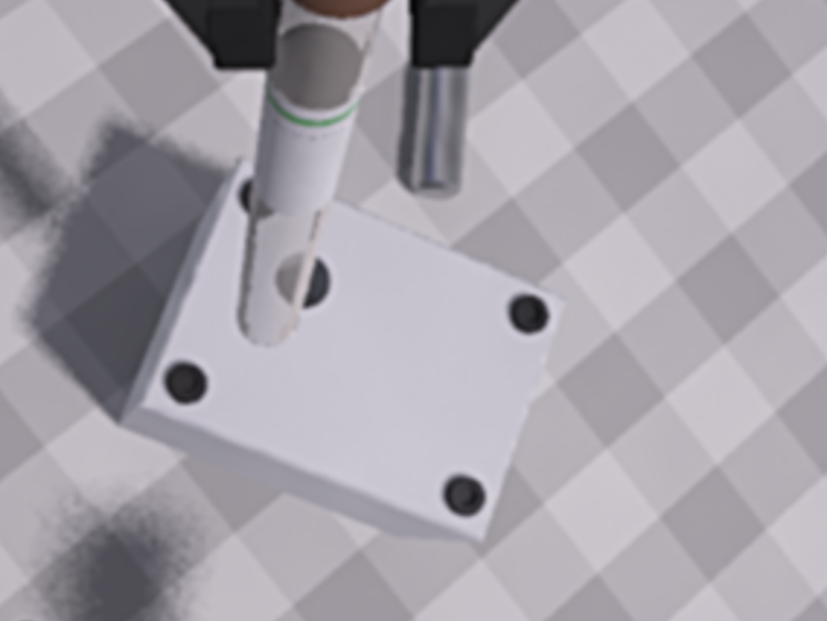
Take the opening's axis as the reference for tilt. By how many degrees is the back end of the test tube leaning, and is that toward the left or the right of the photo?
6°, toward the left.

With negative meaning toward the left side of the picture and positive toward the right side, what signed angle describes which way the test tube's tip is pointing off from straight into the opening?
+6°

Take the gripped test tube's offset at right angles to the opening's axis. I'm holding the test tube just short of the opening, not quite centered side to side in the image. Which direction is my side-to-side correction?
Rightward.

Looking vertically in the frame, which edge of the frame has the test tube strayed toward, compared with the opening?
The bottom edge

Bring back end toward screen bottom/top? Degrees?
Toward screen bottom, 10°
